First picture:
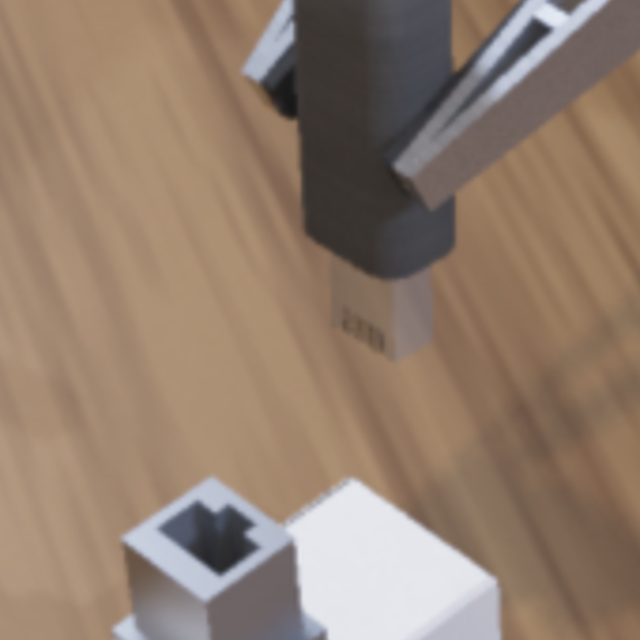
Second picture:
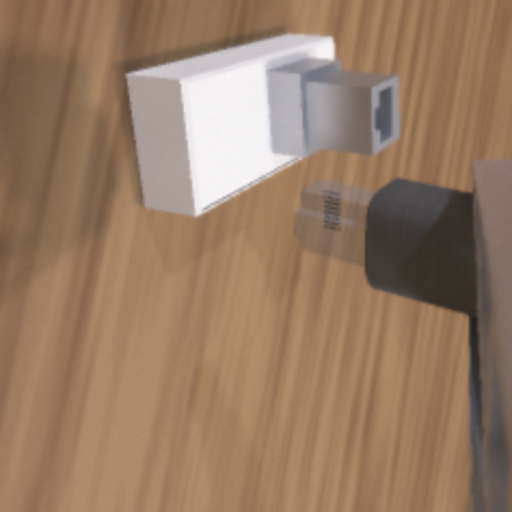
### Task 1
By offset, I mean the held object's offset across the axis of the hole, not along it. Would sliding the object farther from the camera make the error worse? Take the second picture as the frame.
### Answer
No

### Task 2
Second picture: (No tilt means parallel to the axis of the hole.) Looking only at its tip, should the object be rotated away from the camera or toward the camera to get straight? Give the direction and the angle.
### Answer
Toward the camera, 3°

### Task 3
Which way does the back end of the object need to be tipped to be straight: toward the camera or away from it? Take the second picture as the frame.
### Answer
The back end needs to be tipped away from the camera.

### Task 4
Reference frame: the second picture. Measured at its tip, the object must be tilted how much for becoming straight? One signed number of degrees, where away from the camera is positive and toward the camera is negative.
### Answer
-3°

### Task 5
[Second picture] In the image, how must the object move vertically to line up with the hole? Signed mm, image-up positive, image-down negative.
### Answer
+21.8 mm

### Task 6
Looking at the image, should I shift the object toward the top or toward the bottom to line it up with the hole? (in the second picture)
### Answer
Shift it toward the top of the image.

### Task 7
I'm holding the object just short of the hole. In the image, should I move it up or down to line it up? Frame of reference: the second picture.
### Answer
up

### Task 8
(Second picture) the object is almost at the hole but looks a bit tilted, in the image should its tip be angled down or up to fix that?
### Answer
its tip should be angled down.

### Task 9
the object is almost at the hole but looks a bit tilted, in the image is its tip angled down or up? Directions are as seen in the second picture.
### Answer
its tip is angled up.
